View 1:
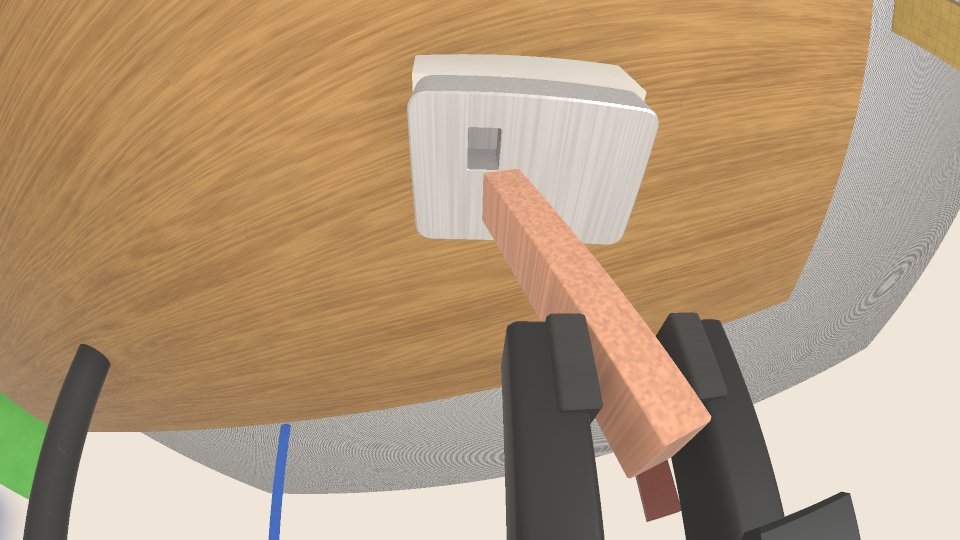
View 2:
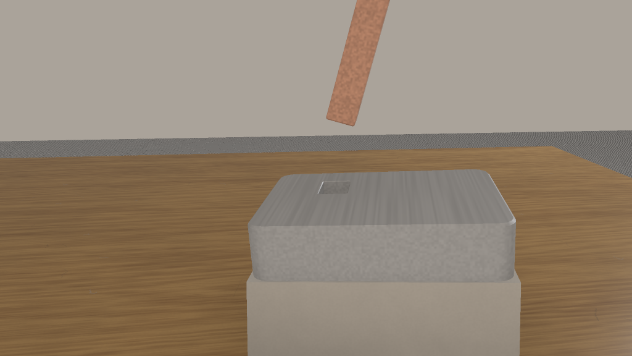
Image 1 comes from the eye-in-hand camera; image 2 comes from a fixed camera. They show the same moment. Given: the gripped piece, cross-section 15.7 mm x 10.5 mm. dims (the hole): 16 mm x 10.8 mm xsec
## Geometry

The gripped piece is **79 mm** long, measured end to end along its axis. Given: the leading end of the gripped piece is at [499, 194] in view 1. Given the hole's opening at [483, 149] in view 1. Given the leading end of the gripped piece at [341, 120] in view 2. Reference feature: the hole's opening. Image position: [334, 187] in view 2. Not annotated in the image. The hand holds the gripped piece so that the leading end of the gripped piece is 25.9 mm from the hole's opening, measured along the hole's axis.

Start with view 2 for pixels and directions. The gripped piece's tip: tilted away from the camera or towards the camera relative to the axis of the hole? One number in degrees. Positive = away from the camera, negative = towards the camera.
-1
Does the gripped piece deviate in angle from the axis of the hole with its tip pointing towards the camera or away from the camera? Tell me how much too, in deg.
1° towards
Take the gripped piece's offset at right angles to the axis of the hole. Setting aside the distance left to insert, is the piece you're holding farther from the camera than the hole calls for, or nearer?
Nearer
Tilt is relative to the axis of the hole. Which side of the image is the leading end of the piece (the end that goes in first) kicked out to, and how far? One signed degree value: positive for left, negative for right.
18°
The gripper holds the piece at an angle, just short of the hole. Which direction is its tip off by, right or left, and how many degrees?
Left, 18 degrees
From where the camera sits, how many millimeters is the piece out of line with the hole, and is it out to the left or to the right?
4 mm, to the right
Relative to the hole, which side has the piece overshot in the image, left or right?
Right
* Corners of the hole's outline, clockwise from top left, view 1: [468, 127], [501, 129], [498, 170], [467, 169]
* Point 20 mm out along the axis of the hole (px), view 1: [484, 181]
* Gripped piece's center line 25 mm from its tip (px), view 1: [537, 247]
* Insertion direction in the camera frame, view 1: [0.00, -0.73, 0.69]
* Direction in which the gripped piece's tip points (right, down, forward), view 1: [-0.31, -0.66, 0.69]
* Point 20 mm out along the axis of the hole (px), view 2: [331, 136]
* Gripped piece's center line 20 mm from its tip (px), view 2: [356, 66]
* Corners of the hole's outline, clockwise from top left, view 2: [323, 181], [350, 180], [346, 193], [317, 194]
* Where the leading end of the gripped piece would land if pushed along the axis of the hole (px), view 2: [345, 187]
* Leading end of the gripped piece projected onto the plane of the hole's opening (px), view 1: [496, 151]
